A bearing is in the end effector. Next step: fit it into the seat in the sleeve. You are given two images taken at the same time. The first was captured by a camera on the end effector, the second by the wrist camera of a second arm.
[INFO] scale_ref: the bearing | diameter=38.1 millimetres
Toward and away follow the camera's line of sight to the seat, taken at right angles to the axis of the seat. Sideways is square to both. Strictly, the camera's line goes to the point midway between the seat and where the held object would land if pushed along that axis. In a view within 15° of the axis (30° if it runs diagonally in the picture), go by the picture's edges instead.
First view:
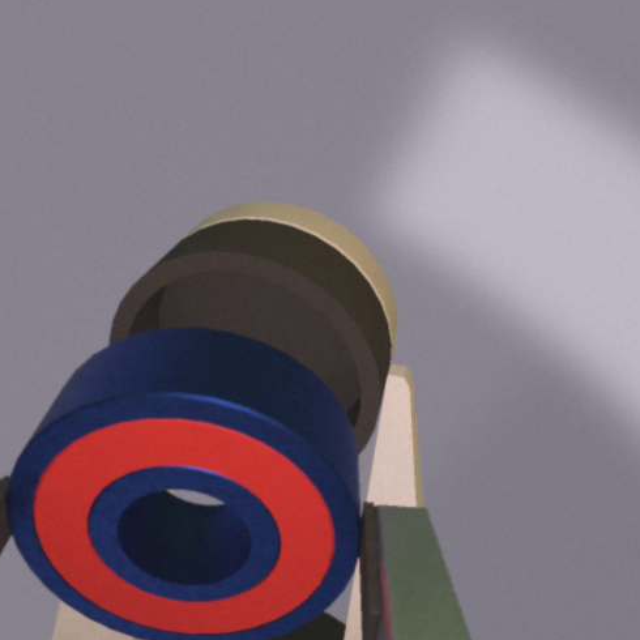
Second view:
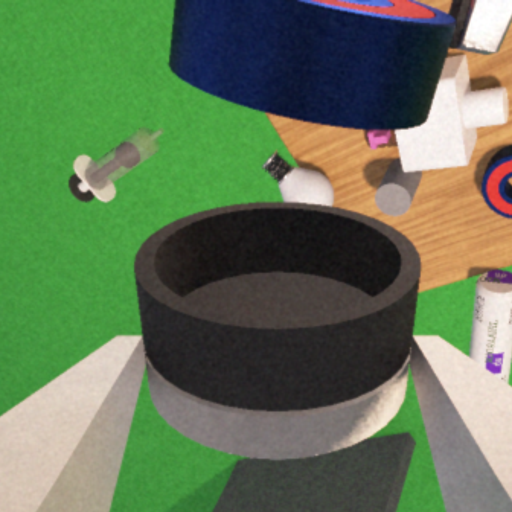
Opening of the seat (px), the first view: [240, 384]
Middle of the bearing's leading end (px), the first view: [205, 461]
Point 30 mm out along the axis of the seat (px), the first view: [164, 516]
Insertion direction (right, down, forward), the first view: [0.22, -0.52, 0.83]
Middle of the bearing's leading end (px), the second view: [300, 86]
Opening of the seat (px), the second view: [277, 254]
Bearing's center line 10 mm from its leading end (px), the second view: [315, 11]
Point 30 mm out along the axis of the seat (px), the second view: [277, 52]
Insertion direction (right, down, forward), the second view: [0.00, 0.82, 0.57]
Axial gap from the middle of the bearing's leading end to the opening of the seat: 24.4 mm
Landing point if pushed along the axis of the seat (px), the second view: [297, 241]
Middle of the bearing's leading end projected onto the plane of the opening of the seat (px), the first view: [260, 361]

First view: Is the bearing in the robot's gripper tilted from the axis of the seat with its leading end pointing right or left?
Left

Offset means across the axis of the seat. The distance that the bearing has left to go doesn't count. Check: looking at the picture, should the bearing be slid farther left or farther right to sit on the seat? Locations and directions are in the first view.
Farther left

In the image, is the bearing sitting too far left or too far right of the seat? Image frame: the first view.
Right

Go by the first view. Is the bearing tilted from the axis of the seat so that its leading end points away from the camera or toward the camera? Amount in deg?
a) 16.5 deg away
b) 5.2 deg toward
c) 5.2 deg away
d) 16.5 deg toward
c

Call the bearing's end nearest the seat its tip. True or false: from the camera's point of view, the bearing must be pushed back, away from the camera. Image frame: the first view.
True

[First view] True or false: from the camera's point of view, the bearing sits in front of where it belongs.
True

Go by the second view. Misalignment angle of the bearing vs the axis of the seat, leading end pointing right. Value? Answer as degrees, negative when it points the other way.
-10.7
